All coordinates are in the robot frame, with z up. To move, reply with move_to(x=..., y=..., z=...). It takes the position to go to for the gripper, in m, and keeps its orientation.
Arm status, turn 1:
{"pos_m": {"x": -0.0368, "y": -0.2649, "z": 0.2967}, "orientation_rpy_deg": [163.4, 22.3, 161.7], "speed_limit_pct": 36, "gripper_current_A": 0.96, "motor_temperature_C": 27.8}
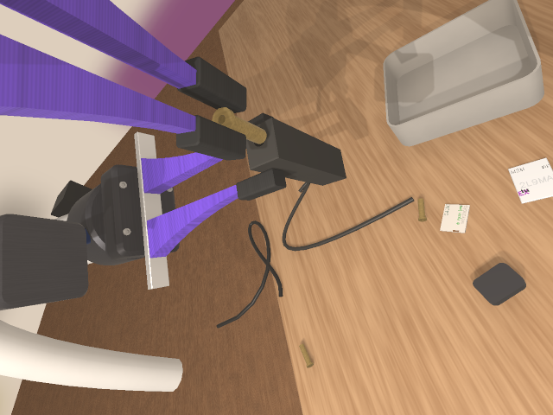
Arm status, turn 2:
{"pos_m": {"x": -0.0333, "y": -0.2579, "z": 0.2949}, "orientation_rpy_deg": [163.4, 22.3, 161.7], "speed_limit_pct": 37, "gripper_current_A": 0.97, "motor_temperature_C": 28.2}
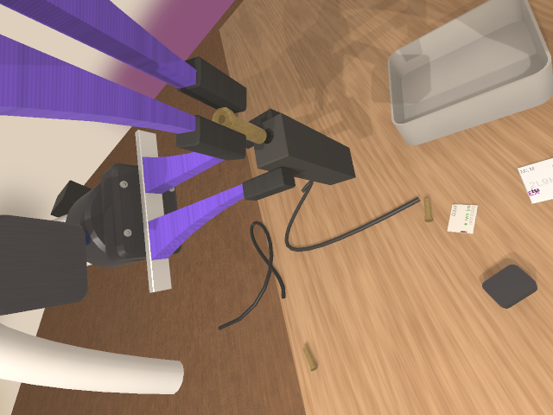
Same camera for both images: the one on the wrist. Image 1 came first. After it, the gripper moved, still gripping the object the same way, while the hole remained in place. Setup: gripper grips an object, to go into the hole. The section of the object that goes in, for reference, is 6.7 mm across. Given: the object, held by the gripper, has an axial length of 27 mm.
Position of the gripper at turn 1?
{"x": -0.0368, "y": -0.2649, "z": 0.2967}

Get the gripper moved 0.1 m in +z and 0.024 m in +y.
move_to(x=-0.0333, y=-0.2339, z=0.3949)
